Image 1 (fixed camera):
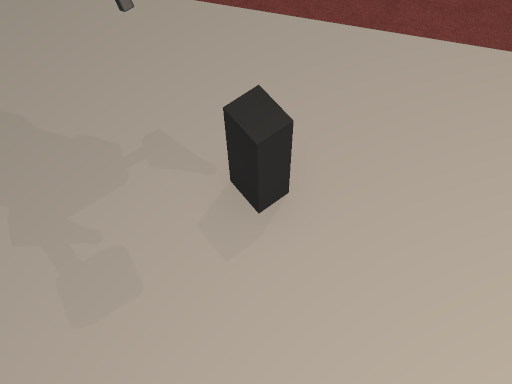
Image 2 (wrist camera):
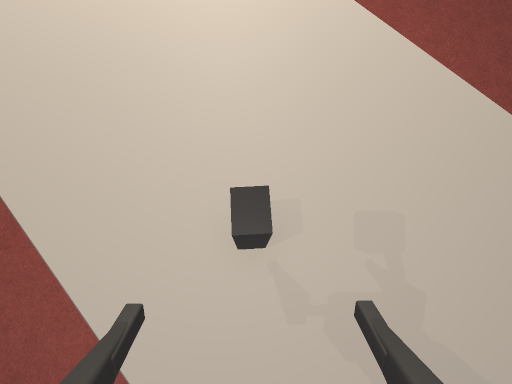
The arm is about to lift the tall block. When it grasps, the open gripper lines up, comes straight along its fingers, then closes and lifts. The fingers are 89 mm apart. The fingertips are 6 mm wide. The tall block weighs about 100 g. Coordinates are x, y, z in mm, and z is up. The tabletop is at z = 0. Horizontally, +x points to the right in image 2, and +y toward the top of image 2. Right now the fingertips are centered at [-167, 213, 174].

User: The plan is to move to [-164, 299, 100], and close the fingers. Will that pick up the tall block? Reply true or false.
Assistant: false

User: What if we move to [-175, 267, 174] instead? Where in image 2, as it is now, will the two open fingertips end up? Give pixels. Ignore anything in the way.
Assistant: [140, 187] and [324, 186]
